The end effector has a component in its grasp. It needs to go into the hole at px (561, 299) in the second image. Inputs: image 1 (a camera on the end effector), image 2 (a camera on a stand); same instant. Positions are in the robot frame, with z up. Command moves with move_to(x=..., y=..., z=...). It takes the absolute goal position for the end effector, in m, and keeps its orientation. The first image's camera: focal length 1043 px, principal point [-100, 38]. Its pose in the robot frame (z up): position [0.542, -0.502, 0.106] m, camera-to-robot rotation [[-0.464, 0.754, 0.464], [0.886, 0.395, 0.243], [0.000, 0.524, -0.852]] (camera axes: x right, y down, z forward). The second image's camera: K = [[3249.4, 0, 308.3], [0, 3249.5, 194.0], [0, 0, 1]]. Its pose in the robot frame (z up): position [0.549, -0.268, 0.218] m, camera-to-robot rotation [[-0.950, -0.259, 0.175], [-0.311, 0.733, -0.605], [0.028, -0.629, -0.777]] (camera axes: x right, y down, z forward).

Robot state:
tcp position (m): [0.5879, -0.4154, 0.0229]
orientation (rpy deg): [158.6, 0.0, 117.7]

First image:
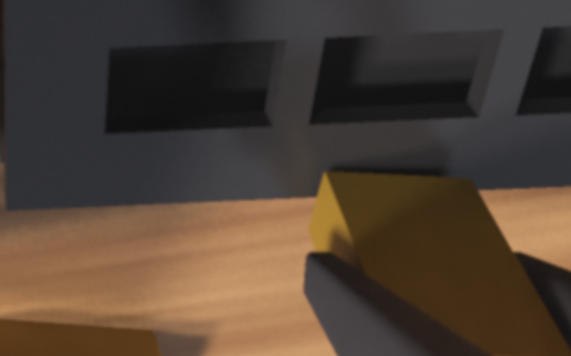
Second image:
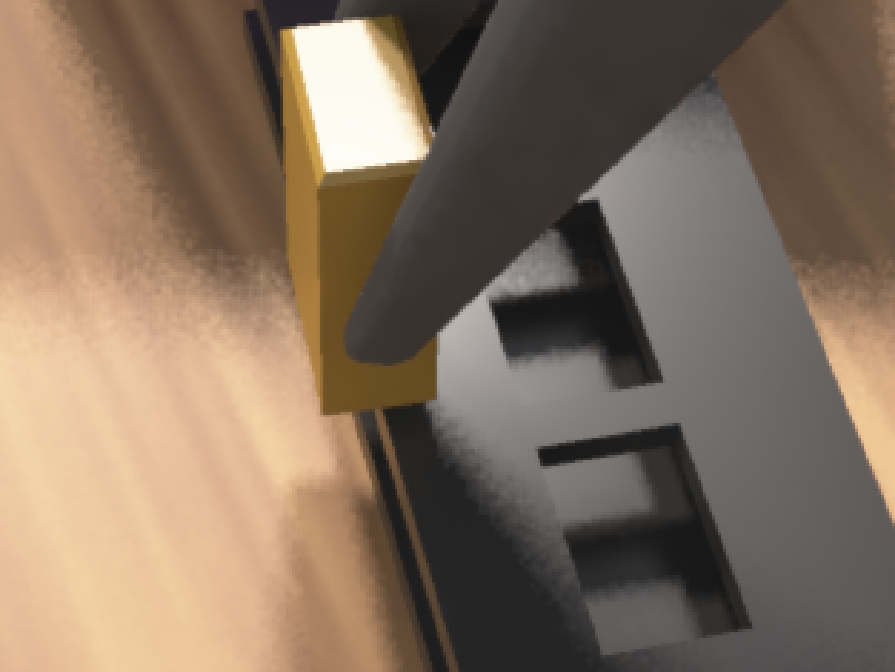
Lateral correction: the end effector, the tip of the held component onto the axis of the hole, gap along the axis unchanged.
move_to(x=0.5741, y=-0.4246, z=0.0229)
